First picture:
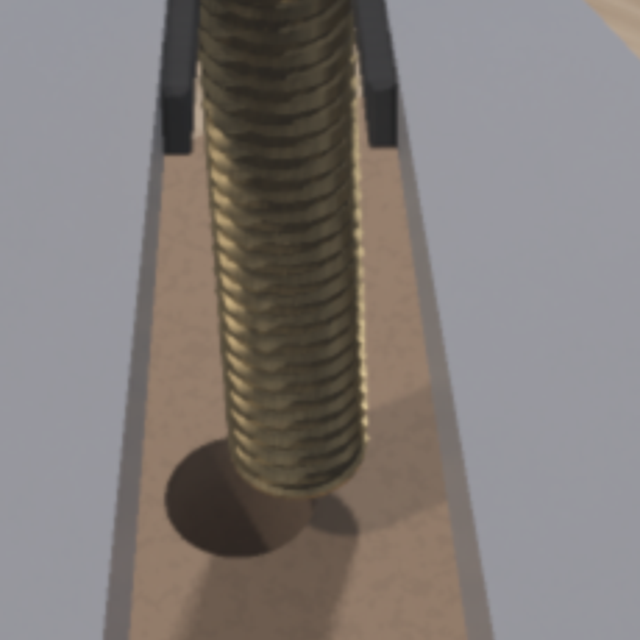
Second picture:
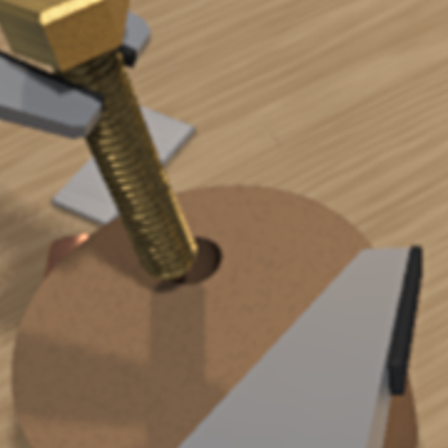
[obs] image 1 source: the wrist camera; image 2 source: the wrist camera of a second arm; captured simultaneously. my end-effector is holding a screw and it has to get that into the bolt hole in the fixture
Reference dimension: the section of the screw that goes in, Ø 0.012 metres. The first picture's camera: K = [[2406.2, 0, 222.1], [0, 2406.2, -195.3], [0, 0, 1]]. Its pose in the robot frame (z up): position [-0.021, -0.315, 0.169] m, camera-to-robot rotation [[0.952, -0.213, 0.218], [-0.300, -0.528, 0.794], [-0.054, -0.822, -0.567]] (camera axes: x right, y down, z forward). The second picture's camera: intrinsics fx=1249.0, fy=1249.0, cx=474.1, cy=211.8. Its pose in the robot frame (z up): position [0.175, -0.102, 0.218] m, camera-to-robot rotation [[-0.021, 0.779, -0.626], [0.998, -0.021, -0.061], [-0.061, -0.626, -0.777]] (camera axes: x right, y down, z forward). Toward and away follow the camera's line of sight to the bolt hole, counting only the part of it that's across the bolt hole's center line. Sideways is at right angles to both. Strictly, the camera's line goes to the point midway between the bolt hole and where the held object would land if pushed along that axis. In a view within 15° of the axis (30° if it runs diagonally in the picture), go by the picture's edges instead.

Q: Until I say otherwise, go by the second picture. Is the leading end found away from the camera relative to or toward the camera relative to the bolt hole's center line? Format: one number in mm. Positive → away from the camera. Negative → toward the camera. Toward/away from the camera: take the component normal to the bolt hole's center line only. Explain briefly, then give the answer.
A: The second picture: leading end at [169, 258], bolt hole at [192, 260]
The first picture: leading end at [298, 447], bolt hole at [240, 495]
Let g be the gap along the axis, d the offset away from the second picture's camera, and s the offset to the right in the second picture
s ≈ -4.4 mm
In the second picture it looks 2.1 mm out along the axis: 0.64 g + 0.77 d + 0.01 s = 2.1
In the first picture it looks 3.5 mm out along the axis: 0.64 g - 0.51 d + 0.58 s = 3.5
Solving: g = 7.0 mm, d = -3.1 mm
Final answer: -3.1

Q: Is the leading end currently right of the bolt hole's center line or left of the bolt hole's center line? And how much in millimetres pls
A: 4.4 mm left

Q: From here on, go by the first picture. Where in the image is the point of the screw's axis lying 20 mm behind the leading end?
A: [289, 279]

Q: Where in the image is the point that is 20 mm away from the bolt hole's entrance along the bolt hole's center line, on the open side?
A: [228, 334]

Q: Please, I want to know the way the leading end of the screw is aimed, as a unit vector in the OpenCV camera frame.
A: [0.05, 0.82, 0.57]

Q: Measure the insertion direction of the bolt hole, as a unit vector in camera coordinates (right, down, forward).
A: [0.05, 0.82, 0.57]

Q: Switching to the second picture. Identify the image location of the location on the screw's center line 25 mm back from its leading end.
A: [137, 183]

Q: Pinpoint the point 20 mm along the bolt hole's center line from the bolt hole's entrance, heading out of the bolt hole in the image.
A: [169, 203]

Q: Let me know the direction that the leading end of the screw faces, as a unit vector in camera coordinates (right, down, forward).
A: [0.06, 0.63, 0.78]

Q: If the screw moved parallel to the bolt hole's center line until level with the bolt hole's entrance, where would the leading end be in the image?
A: [177, 278]

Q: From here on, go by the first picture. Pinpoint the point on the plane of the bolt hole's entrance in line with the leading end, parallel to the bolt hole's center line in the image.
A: [301, 502]

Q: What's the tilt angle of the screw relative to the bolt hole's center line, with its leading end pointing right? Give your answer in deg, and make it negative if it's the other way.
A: 0
